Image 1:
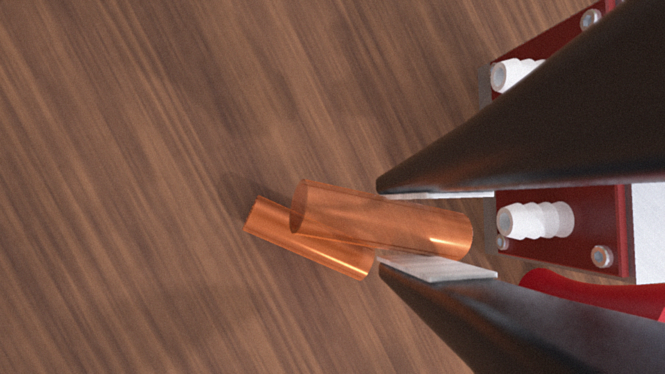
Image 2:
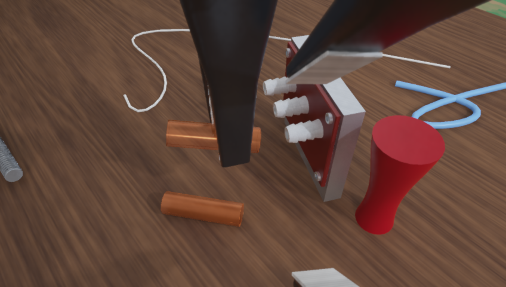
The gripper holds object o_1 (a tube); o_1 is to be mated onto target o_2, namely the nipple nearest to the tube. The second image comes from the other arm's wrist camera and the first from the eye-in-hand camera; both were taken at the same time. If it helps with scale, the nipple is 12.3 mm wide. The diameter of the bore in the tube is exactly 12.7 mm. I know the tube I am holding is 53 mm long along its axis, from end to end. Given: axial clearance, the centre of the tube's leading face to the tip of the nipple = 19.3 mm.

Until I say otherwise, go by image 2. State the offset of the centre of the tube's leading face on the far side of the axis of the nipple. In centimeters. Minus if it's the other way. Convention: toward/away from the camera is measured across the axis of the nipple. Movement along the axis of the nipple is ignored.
-0.54

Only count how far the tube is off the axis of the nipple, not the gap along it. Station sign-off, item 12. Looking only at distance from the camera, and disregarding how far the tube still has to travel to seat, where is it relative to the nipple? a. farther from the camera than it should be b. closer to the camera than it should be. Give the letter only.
b

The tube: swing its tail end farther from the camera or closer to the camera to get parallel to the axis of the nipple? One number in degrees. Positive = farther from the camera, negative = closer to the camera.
-2.1

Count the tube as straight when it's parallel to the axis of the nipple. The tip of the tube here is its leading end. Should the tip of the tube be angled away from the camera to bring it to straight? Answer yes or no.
yes

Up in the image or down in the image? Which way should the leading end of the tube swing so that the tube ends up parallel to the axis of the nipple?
up

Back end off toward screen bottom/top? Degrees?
Toward screen top, 15.3°
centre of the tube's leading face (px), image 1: (457, 236)
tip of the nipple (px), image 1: (504, 221)
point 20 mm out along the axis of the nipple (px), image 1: (448, 224)
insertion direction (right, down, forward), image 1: [0.98, -0.02, 0.20]
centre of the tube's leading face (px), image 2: (258, 140)
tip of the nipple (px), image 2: (286, 134)
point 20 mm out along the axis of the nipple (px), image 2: (255, 140)
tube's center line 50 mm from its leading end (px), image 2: (173, 133)
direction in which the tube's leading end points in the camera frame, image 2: [0.99, 0.08, 0.14]
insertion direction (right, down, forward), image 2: [0.97, -0.19, 0.18]
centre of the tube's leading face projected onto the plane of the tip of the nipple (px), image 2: (289, 134)
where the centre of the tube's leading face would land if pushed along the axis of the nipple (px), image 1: (511, 234)

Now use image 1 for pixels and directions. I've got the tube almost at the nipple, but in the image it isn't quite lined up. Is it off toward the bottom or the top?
bottom

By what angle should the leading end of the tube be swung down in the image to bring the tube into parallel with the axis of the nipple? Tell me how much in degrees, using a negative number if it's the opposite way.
-11.6

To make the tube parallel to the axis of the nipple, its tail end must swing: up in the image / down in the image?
down

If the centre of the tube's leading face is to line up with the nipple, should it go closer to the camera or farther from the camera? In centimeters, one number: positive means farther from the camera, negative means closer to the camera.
+0.35

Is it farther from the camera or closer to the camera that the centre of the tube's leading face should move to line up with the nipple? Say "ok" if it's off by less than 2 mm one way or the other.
farther
